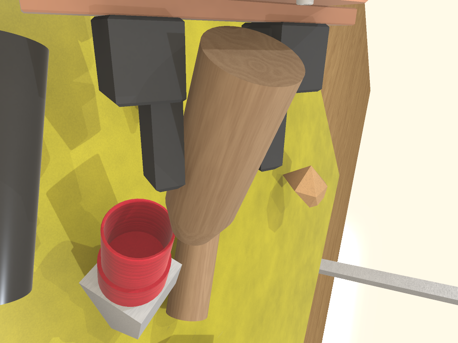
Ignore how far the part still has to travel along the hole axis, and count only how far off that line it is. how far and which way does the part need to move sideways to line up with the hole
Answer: 24.5 mm left
